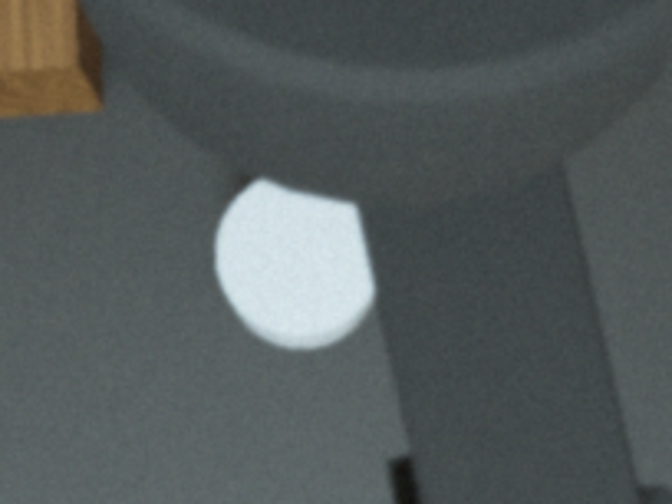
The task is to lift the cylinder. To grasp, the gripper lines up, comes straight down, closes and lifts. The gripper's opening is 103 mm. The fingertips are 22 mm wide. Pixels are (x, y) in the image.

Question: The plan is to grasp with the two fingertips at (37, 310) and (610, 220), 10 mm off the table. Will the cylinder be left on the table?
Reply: No.
